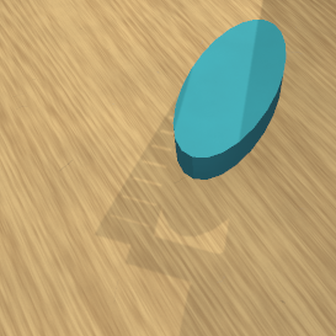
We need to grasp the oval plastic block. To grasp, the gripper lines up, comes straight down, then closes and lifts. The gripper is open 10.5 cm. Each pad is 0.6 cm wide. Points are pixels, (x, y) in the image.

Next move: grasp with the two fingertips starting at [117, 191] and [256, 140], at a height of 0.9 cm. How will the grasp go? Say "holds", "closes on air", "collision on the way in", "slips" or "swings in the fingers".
collision on the way in
